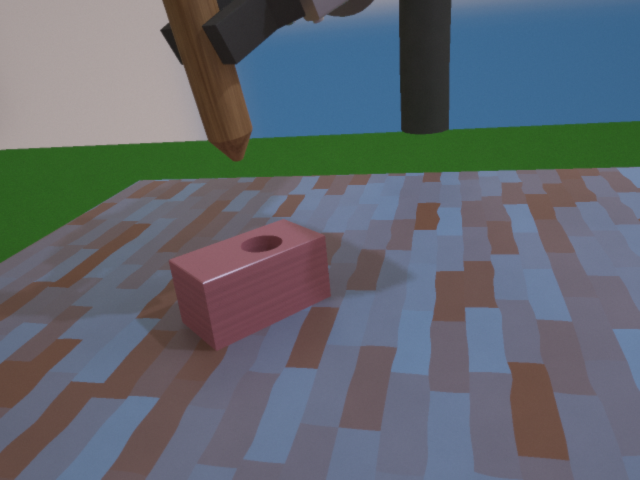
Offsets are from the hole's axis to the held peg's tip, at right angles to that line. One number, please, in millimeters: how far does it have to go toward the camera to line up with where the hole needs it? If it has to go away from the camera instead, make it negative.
-3.2 mm

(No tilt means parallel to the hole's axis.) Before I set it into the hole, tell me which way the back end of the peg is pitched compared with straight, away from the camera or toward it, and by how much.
Toward the camera by 4°

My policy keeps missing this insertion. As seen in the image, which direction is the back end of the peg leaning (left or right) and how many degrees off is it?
Left, 8 degrees

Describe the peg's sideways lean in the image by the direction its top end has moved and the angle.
Left, 8°

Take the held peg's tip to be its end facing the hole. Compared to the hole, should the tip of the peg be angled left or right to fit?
Left.

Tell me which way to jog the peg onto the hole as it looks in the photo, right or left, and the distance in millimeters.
Right, 4.5 millimeters
